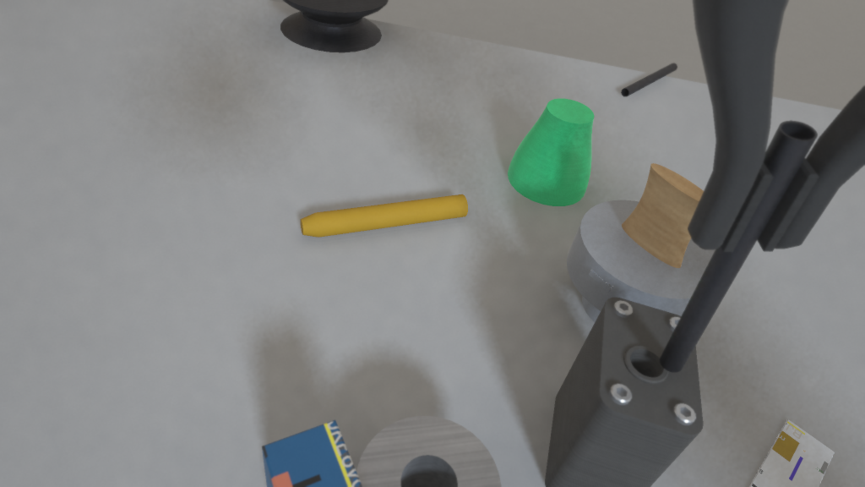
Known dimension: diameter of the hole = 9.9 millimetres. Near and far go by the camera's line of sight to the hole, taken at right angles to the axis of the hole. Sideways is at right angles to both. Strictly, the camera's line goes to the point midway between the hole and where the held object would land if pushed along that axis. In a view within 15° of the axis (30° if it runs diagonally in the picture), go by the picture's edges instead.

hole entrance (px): [646, 362]
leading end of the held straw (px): [671, 362]
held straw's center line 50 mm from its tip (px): [737, 242]
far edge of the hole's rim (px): [653, 353]
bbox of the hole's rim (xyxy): [630, 349, 663, 377]
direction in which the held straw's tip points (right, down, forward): [0.01, 0.69, 0.72]
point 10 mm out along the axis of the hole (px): [661, 342]
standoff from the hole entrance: 0.21 cm
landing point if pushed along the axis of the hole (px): [668, 366]
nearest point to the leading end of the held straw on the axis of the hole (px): [649, 358]
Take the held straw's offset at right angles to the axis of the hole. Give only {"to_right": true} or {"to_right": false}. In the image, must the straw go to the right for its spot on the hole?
{"to_right": false}
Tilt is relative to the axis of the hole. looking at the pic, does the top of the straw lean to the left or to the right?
left
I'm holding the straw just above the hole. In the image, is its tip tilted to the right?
Yes
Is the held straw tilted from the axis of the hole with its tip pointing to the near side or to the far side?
far side
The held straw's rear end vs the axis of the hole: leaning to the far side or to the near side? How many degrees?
near side, 8°
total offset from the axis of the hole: 0.64 cm
